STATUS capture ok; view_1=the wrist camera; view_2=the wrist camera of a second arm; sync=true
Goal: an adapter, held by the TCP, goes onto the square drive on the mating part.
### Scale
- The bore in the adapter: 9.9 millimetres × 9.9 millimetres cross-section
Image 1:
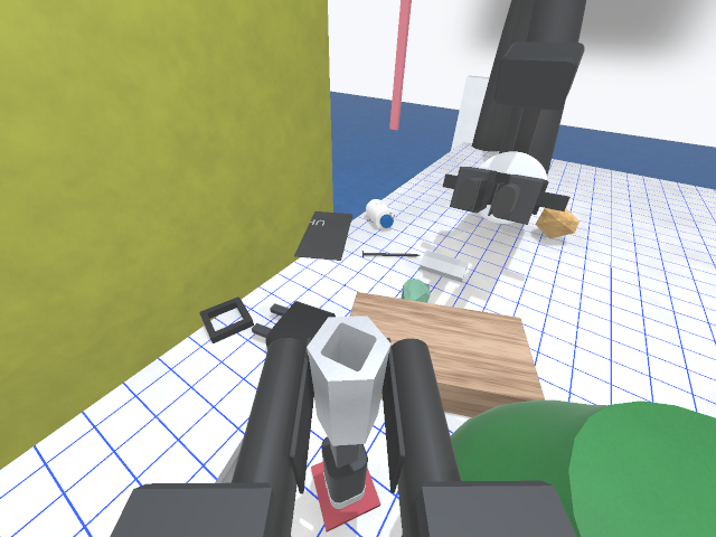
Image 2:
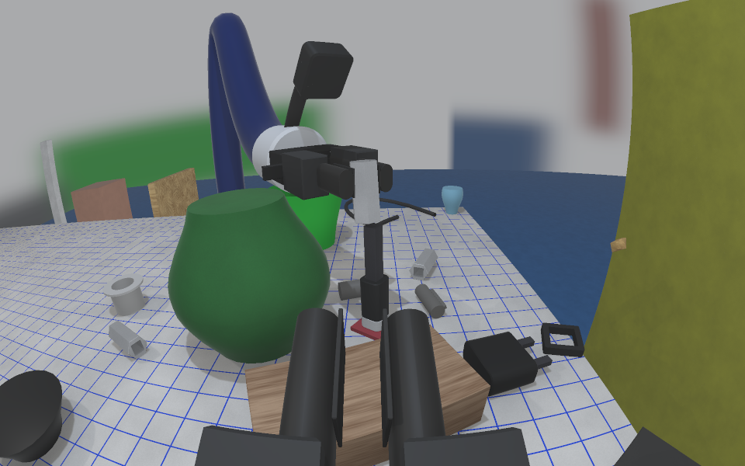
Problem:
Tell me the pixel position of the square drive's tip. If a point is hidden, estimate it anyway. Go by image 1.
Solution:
[344, 405]

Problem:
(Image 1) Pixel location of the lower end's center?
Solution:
[347, 416]

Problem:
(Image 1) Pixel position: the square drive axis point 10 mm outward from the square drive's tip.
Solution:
[344, 389]

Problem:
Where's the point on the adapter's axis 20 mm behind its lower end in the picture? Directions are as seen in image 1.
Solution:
[348, 386]

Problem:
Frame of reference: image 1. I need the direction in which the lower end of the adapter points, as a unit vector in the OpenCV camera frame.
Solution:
[-0.03, 0.74, 0.68]

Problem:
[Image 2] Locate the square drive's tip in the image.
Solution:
[373, 225]

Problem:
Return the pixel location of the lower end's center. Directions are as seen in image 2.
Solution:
[367, 220]

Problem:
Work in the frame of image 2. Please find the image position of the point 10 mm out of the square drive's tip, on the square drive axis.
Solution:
[372, 210]

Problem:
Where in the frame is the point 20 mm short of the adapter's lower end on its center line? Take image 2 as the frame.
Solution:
[365, 190]

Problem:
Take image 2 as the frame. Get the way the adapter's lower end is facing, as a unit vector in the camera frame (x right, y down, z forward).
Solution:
[0.07, 0.95, 0.29]

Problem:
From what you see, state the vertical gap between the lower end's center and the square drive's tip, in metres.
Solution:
0.0025

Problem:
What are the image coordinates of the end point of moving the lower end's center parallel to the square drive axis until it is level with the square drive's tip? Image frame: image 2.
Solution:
[367, 224]

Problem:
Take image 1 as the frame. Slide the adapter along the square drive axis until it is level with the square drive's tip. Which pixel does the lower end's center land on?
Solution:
[347, 419]

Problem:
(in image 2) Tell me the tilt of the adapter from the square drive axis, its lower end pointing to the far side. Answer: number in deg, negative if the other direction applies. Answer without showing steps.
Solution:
-3

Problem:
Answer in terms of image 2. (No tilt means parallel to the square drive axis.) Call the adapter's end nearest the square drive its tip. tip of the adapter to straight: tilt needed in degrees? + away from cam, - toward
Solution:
+3°

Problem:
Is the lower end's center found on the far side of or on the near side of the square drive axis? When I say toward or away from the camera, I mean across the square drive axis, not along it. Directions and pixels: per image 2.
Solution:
Far side

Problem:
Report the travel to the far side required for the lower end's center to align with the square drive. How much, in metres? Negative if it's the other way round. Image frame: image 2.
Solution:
-0.0034

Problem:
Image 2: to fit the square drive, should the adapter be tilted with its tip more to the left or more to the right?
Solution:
left

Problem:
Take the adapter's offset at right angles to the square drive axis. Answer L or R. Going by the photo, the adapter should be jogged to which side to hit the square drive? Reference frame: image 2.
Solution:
R

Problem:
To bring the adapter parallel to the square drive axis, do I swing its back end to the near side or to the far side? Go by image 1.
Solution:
Far side
